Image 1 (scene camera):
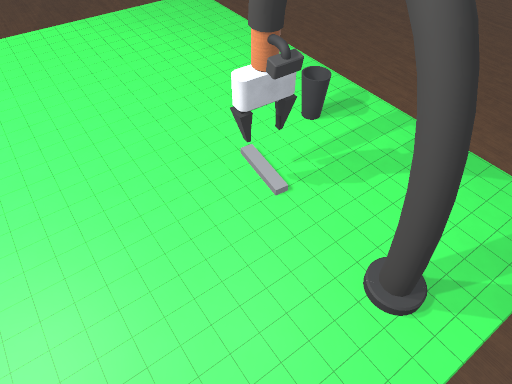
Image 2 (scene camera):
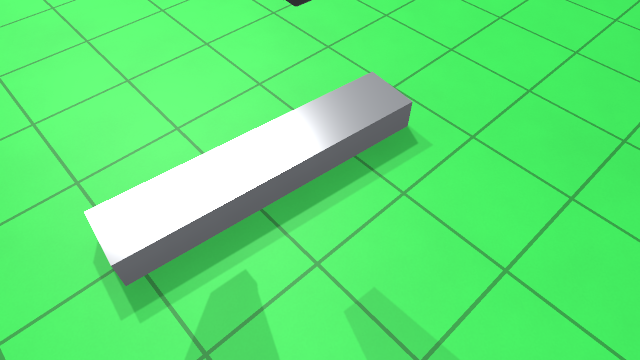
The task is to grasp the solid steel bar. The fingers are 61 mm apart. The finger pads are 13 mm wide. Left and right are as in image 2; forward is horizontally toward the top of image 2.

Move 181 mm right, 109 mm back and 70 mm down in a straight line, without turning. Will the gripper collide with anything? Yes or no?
Yes
